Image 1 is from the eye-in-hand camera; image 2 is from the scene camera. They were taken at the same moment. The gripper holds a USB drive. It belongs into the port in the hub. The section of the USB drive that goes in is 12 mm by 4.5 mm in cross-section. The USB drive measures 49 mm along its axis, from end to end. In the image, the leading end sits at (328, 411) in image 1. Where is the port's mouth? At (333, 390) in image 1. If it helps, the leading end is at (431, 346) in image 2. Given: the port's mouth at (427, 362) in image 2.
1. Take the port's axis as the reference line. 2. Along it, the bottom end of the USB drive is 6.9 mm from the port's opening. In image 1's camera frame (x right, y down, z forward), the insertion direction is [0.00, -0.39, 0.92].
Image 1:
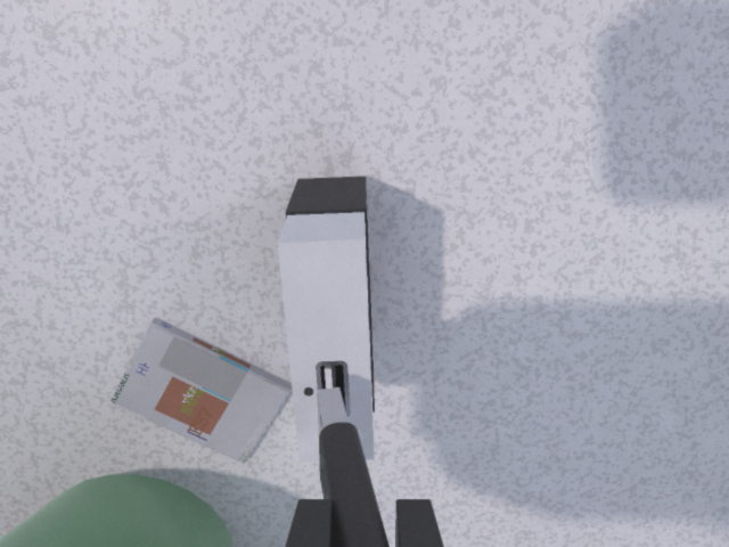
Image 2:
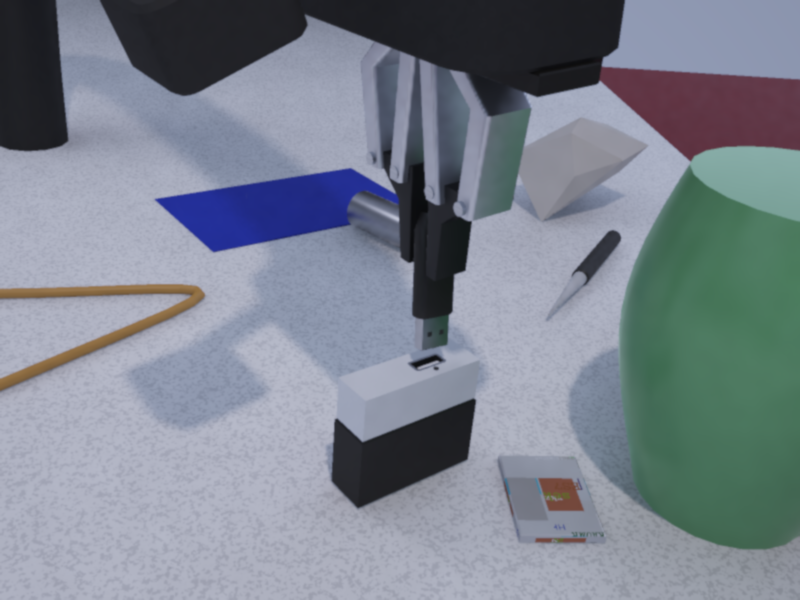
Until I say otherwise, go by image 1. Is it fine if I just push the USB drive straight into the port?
No. Tilt the USB drive's rear end 11° left and 3° to the near side, pivoting on its leading end. Turn it 2° counterclockwise, as seen from its rear end. Move the USB drive 1 mm right and 1 mm to the near side. Then slide it straight in.
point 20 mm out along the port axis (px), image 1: (328, 452)
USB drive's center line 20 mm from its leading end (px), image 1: (345, 486)
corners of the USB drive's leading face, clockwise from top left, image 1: (316, 389), (339, 386), (340, 433), (318, 436)
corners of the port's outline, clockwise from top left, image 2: (409, 363), (435, 354), (444, 360), (417, 369)
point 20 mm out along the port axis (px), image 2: (432, 314)
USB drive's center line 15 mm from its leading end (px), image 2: (432, 306)
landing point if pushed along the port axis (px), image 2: (429, 362)
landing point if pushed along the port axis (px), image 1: (330, 392)
